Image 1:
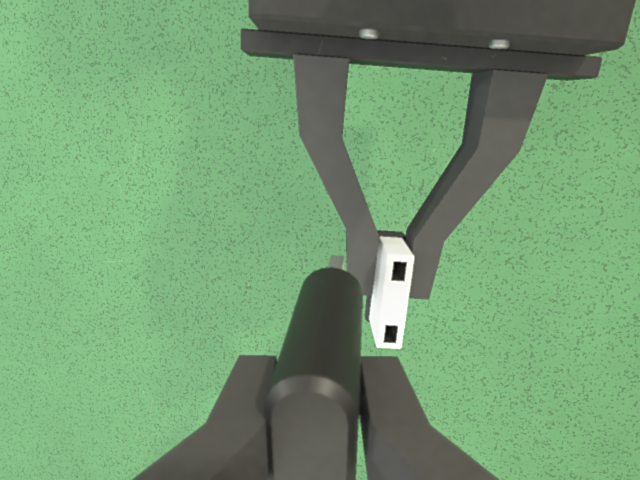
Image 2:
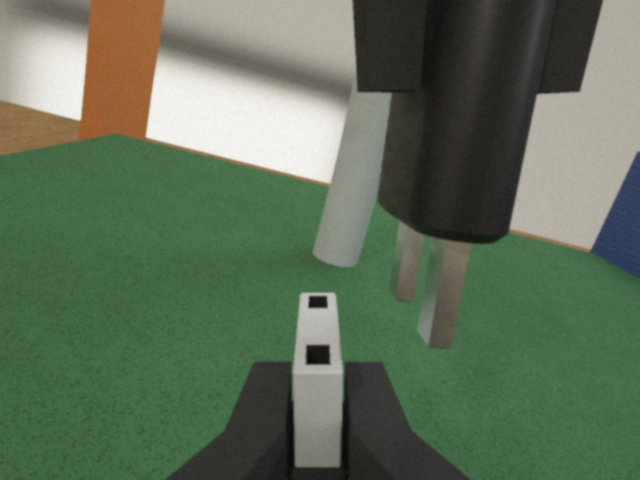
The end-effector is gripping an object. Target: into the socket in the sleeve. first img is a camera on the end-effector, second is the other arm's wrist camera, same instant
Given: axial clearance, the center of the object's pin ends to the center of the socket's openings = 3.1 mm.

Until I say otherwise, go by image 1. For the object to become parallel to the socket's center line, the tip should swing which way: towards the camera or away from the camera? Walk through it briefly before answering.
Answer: Tip at (336, 296)
50 mm back along its center line: (318, 413)
If it were straight, that would be at (347, 397)
The difference has a component of 10.6 px away from the camera
At about 4.22 px/mm, that's 10.6 / 4.22 = 2.5 mm
Its back end leans asin(2.5 / 50) = 3° that way, so its tip points towards the camera
Final answer: Away

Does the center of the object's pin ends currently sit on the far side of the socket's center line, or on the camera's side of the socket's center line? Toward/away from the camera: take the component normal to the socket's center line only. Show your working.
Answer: Image 1: tip at (336, 296), socket at (394, 303)
Image 2: tip at (414, 317), socket at (318, 325)
Let g be the gap along the axis, d the offset away from image 1's camera, and s the offset to the right in image 1
s ≈ -17.2 mm
In image 1 it looks -8.3 mm out along the axis: 0.45 g + 0.89 d + 0.12 s = -8.3
In image 2 it looks 1.6 mm out along the axis: 0.88 g + 0.45 d - 0.16 s = 1.6
Solving: g = 3.1 mm, d = -8.6 mm
Final answer: Camera's side

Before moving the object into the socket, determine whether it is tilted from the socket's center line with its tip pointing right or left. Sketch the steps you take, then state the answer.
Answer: Tip at (336, 296)
50 mm back along its center line: (318, 413)
If it were straight, that would be at (347, 397)
The difference has a component of 32.9 px left
At about 4.87 px/mm, that's 32.9 / 4.87 = 6.8 mm
Its back end leans asin(6.8 / 50) = 8° that way, so its tip points right
Final answer: Right

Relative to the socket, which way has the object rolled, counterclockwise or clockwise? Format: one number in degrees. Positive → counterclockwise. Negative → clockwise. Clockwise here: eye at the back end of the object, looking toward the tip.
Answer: +4

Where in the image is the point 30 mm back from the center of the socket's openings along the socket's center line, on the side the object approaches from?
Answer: (415, 353)

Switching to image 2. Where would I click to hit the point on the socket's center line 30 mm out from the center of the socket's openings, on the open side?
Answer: (318, 178)

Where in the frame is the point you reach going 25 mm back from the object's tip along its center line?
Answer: (435, 190)

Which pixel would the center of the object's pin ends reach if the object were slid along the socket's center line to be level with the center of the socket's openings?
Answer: (413, 331)

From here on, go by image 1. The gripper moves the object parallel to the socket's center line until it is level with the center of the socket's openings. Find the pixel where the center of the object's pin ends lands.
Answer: (336, 292)
